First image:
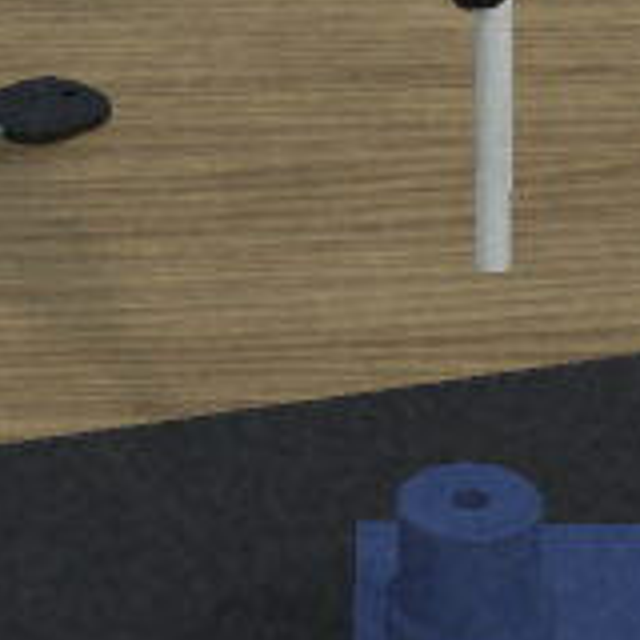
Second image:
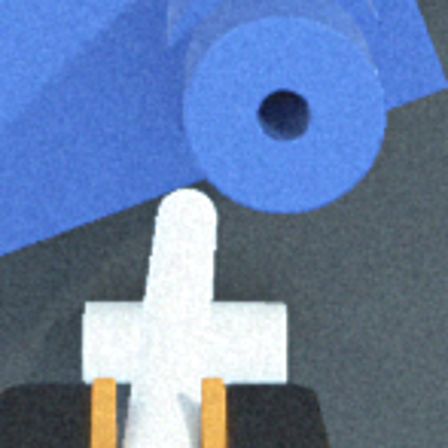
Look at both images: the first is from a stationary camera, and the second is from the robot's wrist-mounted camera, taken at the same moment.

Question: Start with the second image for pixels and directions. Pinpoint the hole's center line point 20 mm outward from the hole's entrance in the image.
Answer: (294, 183)
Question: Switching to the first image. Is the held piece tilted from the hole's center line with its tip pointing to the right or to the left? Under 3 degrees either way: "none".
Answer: none
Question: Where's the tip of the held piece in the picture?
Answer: (492, 265)
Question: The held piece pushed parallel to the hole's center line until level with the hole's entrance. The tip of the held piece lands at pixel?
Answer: (494, 466)
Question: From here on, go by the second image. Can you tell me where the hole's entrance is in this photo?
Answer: (284, 116)
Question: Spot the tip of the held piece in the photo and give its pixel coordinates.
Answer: (186, 217)
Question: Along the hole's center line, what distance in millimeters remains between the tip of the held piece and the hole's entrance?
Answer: 30 mm
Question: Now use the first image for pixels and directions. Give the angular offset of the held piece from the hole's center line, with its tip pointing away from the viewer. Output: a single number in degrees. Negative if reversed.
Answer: -1
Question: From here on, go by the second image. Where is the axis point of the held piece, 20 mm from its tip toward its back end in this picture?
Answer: (176, 312)
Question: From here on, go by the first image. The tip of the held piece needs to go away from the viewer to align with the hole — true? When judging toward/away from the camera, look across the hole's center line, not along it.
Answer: no
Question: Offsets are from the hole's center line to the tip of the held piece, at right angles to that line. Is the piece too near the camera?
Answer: No
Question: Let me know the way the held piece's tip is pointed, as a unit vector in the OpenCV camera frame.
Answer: [0.02, 0.97, 0.26]
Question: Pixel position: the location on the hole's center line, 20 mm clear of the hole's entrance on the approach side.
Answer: (467, 361)
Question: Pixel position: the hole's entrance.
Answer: (469, 498)
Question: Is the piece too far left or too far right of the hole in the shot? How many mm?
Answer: Right, 3 mm
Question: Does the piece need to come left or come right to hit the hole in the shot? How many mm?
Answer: Left, 3 mm
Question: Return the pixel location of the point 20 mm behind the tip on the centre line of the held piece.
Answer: (493, 122)
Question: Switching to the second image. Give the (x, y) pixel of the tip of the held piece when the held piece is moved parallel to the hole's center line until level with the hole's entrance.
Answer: (188, 113)
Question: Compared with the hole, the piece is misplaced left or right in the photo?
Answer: Left
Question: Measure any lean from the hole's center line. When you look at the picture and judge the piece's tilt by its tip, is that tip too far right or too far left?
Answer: The tip is too far right.
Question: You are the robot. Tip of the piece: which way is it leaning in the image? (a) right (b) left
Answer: a
